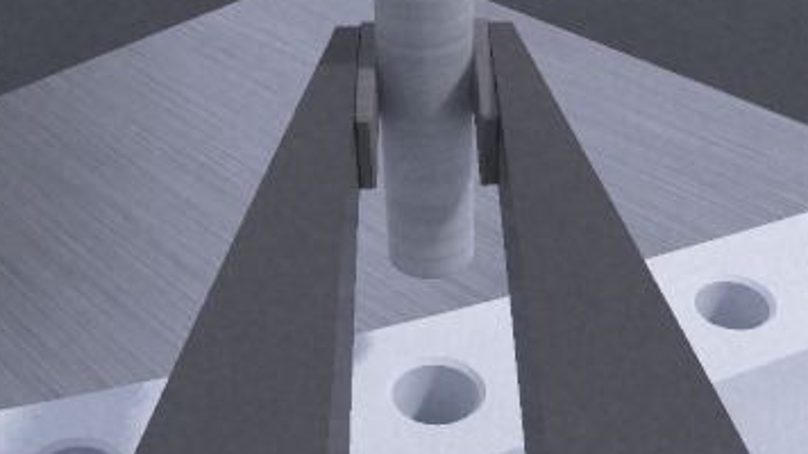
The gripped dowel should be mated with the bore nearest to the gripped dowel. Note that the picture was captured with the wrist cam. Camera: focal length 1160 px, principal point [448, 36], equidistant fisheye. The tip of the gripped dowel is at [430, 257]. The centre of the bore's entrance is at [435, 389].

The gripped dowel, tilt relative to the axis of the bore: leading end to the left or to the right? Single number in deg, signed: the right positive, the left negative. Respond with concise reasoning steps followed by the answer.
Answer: Leading end at [430, 257]
30 mm back along its center line: [426, 99]
If it were straight, that would be at [436, 93]
The difference has a component of 10.1 px to the left
At about 6.88 px/mm, that's 10.1 / 6.88 = 1.5 mm
Its top leans asin(1.5 / 30) = 3° that way, so its leading end points to the right
Answer: 3
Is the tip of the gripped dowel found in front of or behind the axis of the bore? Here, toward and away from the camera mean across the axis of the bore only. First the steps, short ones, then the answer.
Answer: Leading end at [430, 257], bore at [435, 389]
Gap along the axis ≈ 20.9 mm
Pushed straight in, it lands at [427, 353]
Its miss has a component of 35.5 px away from the viewer
Scale that way ≈ 4.04 px/mm
Offset = 35.5 / 4.04 = 8.8 mm
Answer: Behind
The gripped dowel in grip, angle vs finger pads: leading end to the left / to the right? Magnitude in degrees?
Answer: 0°
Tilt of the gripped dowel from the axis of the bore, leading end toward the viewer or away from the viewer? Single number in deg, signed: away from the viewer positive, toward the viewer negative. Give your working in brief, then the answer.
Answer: If it were straight, the gripped dowel would be seen about 53° from end-on
It's seen about 49° from end-on
Its top leans 53 - 49 = 4° toward the viewer, so its leading end points away from the viewer
Answer: 4
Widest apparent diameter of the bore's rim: 88 px
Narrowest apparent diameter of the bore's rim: 60 px
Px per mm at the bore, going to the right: 6.1
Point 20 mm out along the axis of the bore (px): [439, 296]
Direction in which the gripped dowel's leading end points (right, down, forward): [0.01, 0.87, 0.49]
